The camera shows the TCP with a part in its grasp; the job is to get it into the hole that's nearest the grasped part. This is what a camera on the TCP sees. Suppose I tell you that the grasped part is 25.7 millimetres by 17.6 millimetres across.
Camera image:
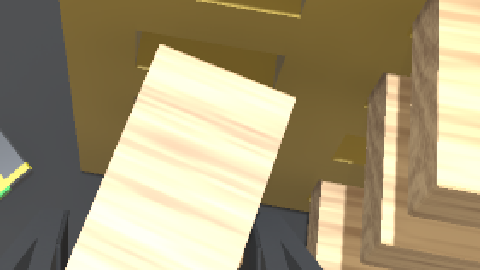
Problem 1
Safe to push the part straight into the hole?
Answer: Not yet. Swing the part's back end 13.0° right and 3.8° towards the camera, pivoting on its tip. Move the part 4.0 mm left and 2.5 mm away from the camera. Then push it straight in.

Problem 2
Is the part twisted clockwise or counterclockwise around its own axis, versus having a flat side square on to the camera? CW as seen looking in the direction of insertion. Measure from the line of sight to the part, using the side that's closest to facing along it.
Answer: counterclockwise

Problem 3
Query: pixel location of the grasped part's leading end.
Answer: (225, 83)

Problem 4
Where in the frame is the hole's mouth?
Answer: (206, 61)

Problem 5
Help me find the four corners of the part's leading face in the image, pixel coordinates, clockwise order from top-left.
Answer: (160, 42), (296, 97), (287, 122), (162, 71)

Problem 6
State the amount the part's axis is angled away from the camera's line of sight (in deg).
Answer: 74.4°

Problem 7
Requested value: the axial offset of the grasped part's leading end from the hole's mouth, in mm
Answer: 4.5 mm

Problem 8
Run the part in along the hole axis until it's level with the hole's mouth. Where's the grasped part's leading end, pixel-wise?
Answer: (228, 60)
